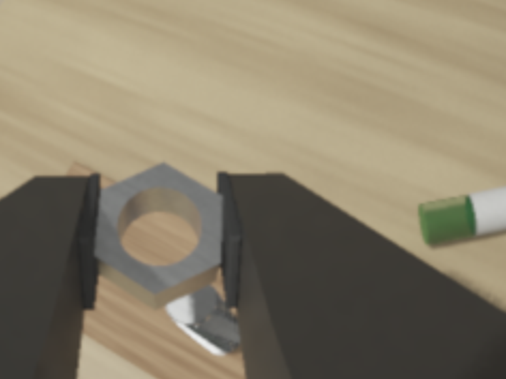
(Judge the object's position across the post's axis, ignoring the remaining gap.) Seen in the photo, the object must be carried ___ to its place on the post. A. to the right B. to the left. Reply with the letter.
B
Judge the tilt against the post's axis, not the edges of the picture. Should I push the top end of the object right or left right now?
Left
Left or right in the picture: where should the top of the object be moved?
Left
